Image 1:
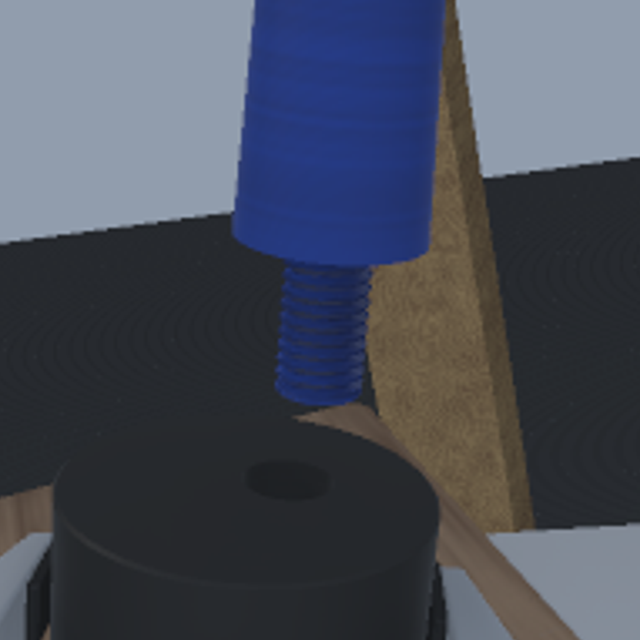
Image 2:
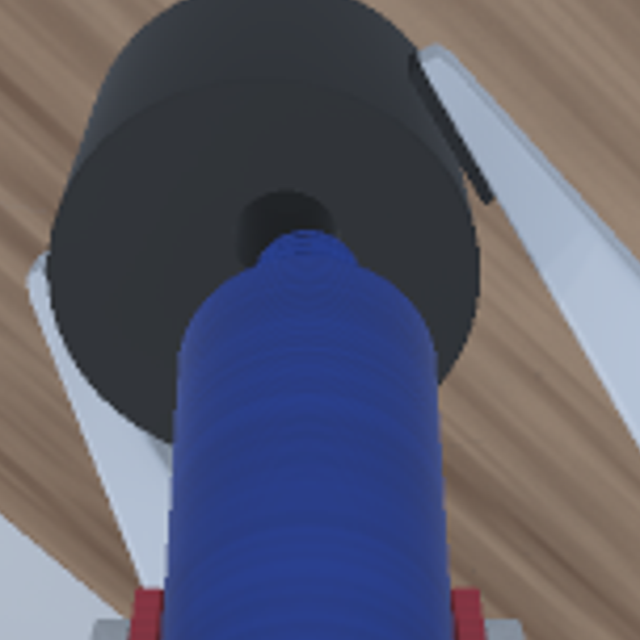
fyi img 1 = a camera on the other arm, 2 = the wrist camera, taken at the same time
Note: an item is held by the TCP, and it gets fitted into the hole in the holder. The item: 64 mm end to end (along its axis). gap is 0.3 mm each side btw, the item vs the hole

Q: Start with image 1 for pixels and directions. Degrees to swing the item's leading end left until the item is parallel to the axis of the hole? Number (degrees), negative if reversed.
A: 0

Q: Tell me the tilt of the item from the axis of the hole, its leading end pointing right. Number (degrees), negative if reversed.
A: 0

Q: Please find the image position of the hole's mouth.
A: [288, 479]

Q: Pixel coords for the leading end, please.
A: [318, 390]

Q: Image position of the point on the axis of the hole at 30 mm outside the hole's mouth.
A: [307, 226]

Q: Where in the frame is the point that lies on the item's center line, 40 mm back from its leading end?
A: [348, 24]

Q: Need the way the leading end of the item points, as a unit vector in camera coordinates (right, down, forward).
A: [-0.08, 0.93, 0.36]

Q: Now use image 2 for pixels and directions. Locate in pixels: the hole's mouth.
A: [285, 239]

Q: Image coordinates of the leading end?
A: [307, 276]

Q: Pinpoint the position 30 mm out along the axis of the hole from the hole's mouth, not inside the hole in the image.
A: [281, 394]

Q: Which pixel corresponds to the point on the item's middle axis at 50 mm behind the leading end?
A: [307, 624]

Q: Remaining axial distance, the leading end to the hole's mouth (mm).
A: 11.2 mm

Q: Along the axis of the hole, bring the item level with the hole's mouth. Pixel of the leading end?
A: [307, 225]

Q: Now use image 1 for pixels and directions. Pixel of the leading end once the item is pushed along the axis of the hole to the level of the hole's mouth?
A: [310, 480]
